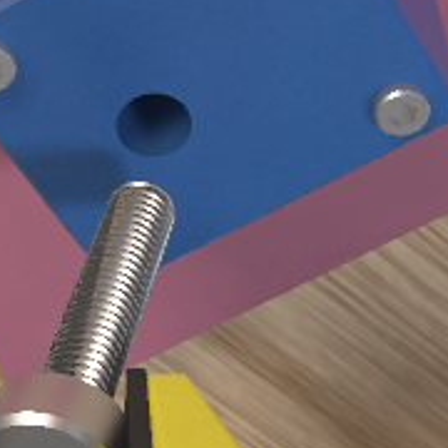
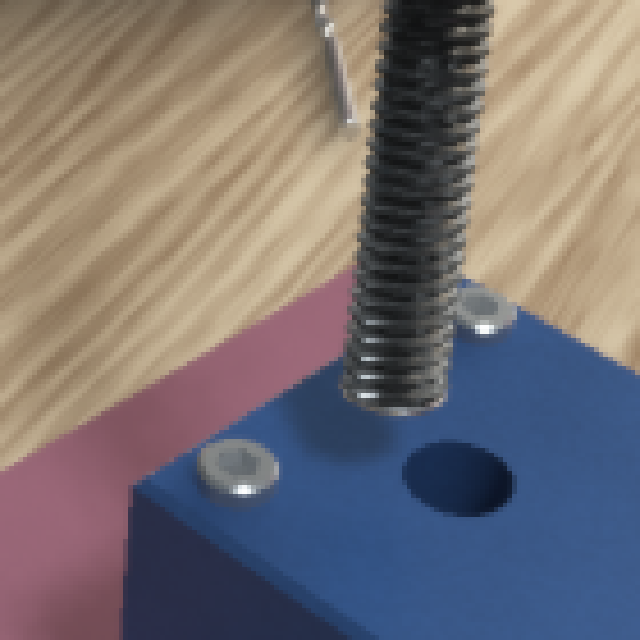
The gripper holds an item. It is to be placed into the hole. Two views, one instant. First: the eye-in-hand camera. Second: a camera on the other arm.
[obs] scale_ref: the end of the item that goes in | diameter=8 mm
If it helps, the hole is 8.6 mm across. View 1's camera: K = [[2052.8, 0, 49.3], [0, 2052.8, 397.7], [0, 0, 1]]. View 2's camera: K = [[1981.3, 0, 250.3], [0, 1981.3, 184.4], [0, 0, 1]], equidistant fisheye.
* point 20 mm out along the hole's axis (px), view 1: (158, 229)
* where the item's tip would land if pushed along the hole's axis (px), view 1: (141, 169)
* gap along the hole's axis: 7.9 mm

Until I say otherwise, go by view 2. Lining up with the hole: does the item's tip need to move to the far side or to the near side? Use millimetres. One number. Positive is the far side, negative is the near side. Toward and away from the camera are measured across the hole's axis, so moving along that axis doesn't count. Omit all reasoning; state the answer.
1.5
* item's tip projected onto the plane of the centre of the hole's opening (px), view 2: (378, 476)
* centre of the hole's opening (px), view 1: (153, 125)
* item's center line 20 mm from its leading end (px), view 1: (105, 308)

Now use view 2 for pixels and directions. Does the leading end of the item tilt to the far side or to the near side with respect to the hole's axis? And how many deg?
near side, 13°

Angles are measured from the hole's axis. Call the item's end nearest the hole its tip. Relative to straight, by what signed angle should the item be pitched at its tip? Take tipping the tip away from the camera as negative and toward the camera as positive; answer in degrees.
-13°
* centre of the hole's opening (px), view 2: (458, 478)

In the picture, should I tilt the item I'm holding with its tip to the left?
Yes

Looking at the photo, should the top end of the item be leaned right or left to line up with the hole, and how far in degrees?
Right, 3°
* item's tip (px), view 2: (392, 395)
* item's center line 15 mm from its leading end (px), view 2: (415, 201)
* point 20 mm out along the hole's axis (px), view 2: (501, 262)
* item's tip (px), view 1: (143, 209)
